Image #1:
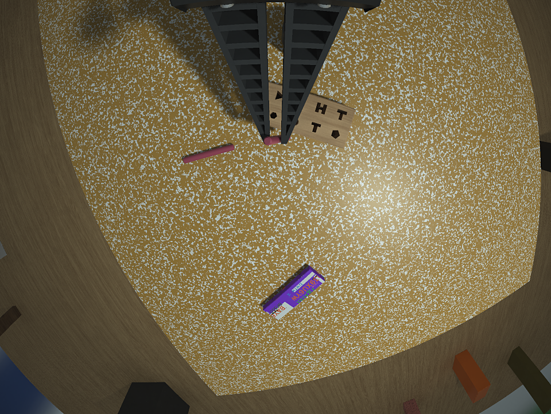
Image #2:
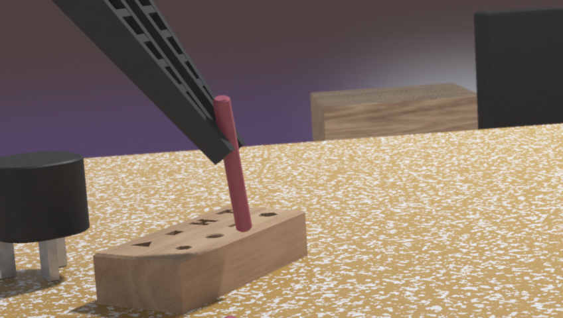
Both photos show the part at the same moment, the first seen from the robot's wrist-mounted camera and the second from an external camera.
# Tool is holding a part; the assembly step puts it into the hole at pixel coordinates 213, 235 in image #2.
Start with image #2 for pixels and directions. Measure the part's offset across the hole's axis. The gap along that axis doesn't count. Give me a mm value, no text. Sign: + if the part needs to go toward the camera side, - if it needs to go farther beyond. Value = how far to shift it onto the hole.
-10.4

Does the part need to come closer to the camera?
No.

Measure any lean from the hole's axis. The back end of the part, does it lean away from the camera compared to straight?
No

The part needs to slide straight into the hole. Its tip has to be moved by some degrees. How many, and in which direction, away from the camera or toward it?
17 degrees, toward the camera.

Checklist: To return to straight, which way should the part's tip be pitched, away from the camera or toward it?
The tip should be pitched 17° toward the camera.

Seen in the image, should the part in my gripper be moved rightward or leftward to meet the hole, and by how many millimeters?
Leftward, 11.3 mm

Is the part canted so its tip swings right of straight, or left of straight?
Right

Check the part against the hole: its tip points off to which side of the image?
Right

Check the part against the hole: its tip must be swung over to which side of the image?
Left
